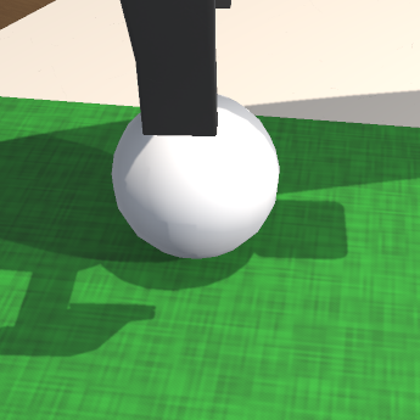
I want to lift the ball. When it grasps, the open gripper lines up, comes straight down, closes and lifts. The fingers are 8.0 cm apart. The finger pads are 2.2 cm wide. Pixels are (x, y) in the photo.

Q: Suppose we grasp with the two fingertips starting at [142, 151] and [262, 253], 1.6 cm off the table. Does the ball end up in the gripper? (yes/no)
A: yes
